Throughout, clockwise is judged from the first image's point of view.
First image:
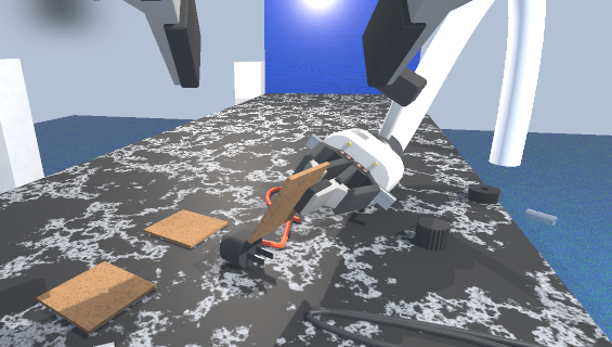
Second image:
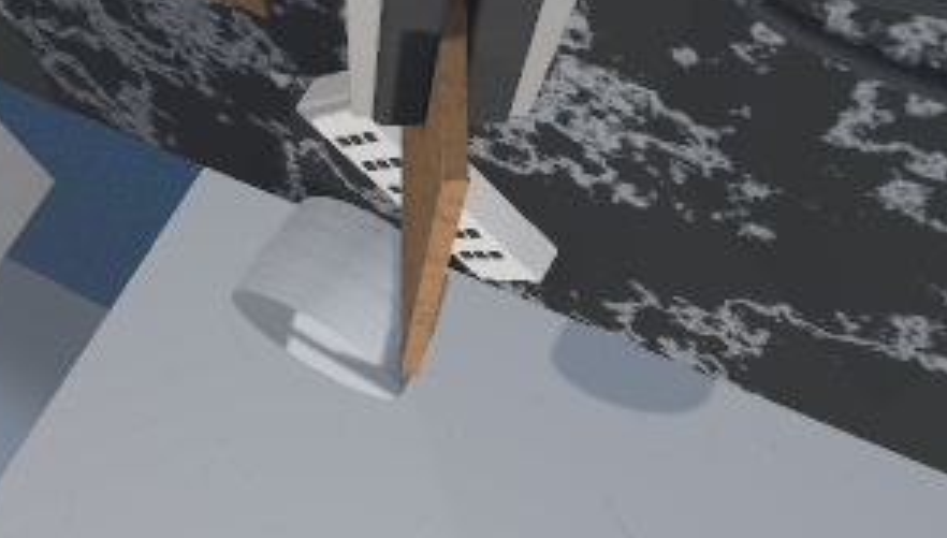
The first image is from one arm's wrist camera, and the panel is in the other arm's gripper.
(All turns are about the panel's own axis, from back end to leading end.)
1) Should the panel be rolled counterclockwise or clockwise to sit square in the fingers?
clockwise
